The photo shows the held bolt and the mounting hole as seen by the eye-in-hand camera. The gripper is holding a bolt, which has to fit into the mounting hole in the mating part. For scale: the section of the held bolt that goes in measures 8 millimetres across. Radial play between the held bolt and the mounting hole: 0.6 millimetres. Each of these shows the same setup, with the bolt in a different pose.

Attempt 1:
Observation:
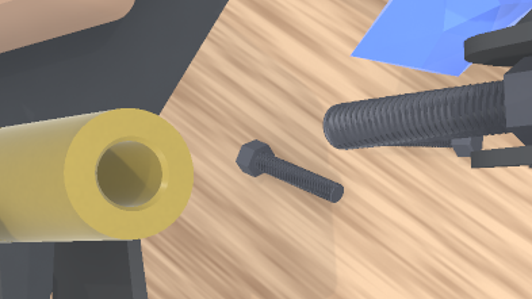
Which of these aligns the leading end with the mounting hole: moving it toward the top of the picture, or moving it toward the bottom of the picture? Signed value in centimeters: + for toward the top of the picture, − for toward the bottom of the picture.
-0.38

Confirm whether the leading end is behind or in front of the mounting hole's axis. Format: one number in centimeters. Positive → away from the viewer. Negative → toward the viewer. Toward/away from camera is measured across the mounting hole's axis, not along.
3.08

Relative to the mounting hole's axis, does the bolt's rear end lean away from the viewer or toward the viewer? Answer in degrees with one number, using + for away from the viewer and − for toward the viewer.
-2
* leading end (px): (340, 126)
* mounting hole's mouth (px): (133, 173)

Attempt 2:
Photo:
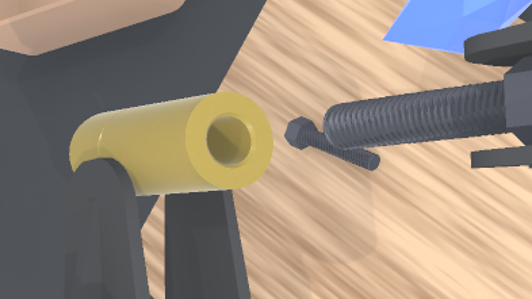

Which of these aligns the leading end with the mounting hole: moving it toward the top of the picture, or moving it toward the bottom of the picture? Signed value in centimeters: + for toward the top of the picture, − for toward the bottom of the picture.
0.00

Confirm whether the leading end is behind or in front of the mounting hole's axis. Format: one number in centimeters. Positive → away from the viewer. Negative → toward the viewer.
0.00

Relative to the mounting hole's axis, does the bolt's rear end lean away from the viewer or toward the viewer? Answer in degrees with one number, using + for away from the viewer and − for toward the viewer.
0
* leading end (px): (340, 126)
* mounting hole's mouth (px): (231, 140)

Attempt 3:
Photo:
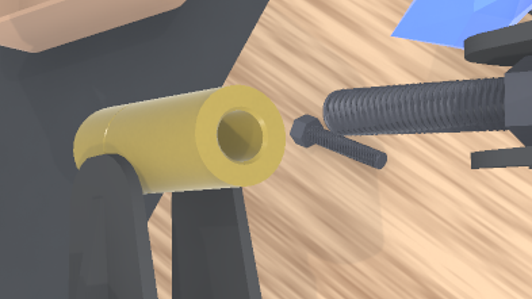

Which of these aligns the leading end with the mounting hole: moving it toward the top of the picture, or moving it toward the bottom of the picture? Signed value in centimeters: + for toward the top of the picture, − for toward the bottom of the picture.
-0.17

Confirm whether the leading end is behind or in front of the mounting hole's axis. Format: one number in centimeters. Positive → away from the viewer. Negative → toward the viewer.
0.30

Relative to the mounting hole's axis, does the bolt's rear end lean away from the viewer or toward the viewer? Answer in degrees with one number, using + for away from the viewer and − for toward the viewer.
-1
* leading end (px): (339, 112)
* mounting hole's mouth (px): (242, 135)

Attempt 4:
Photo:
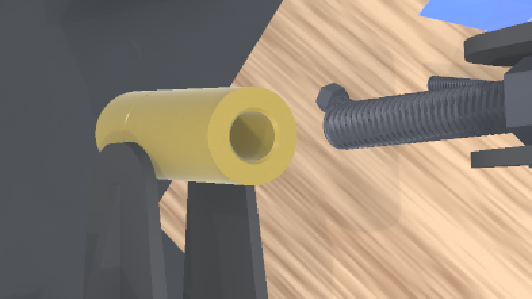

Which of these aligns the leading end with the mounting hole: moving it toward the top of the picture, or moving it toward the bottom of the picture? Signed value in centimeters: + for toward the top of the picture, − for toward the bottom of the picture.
-0.17

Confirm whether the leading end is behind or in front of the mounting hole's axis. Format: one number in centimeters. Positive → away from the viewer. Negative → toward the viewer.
0.01

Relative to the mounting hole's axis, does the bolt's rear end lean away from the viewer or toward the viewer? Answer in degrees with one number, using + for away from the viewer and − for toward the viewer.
2
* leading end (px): (340, 126)
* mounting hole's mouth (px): (254, 135)

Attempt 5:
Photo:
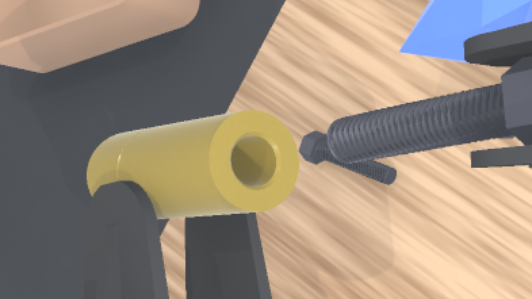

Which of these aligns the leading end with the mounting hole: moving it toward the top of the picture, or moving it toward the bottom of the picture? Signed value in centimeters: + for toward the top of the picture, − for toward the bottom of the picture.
-0.14

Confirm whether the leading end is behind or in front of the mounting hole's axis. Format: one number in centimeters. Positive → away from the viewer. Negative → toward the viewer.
0.28

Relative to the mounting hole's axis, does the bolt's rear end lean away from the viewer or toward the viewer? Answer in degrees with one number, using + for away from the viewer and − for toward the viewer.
-1
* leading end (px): (344, 141)
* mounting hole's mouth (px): (256, 160)

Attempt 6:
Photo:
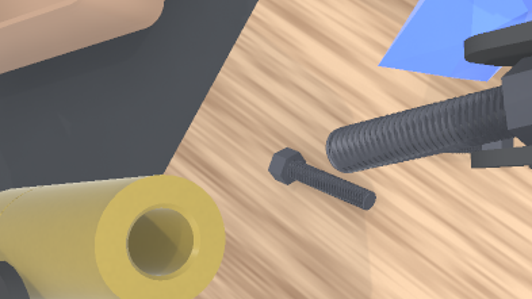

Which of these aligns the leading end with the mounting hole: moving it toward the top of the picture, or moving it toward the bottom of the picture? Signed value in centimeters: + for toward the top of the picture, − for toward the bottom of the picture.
-1.19

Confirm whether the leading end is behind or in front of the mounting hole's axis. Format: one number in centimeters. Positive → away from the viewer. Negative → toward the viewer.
2.99

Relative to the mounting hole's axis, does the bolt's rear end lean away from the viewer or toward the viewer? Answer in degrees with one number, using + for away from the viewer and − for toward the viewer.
0
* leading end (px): (343, 150)
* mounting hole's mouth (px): (164, 241)

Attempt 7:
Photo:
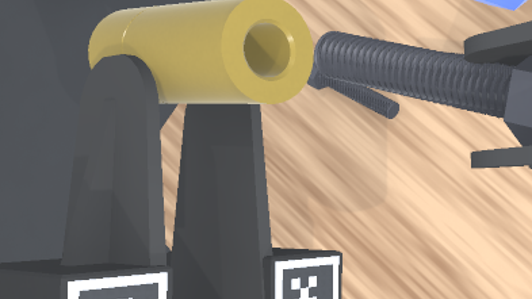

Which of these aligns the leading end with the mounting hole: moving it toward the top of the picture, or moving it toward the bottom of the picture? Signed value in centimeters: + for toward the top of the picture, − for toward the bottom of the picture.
0.11

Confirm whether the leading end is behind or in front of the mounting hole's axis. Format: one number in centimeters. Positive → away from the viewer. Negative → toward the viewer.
0.26

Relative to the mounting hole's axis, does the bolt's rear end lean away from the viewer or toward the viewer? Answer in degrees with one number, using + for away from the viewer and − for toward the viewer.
3
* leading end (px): (330, 54)
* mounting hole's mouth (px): (270, 50)

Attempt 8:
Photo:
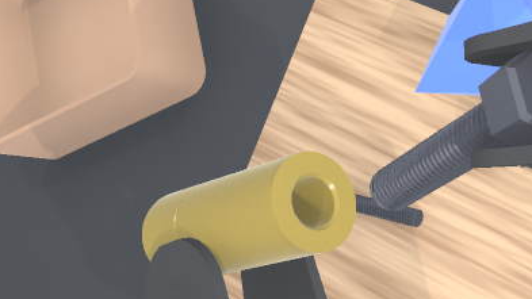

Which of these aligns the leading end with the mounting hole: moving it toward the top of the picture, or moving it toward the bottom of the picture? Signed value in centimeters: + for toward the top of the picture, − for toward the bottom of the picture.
0.14

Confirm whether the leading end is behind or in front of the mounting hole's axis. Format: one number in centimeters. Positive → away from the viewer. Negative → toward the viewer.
0.53

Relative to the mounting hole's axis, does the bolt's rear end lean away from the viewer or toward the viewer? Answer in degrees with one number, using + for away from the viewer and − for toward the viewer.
-14
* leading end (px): (389, 190)
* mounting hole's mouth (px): (315, 201)
